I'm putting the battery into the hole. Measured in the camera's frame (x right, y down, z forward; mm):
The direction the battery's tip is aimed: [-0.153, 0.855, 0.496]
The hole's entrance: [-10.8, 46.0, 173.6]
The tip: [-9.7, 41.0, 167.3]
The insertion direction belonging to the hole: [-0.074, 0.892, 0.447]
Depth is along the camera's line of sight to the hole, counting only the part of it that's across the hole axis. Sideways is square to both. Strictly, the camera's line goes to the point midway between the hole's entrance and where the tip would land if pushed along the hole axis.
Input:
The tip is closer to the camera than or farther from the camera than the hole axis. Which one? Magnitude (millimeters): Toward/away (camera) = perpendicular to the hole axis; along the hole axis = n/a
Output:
closer, 3 mm

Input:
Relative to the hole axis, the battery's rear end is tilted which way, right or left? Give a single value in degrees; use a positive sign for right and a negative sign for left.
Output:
+4.5

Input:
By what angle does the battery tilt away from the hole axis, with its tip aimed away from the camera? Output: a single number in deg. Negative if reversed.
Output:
+3.6
